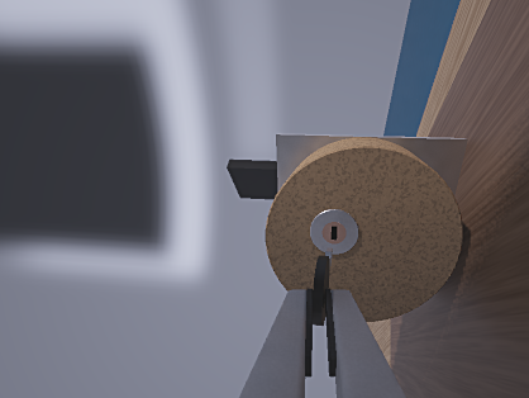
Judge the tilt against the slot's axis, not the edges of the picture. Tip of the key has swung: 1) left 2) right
2
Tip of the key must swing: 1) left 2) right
1
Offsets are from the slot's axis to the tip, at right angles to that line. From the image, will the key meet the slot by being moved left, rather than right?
No
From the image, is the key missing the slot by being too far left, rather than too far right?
Yes
